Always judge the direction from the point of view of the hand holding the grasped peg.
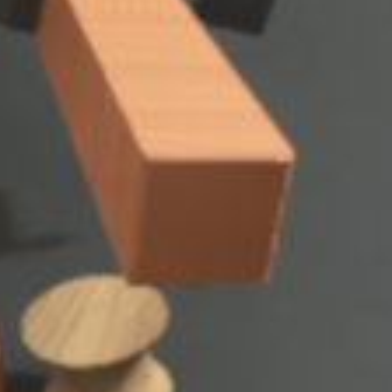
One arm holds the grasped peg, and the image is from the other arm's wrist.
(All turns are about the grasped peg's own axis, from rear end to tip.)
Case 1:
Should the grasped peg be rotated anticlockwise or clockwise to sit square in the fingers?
Anticlockwise
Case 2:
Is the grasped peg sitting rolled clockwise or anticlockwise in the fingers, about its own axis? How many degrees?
Clockwise, 9°
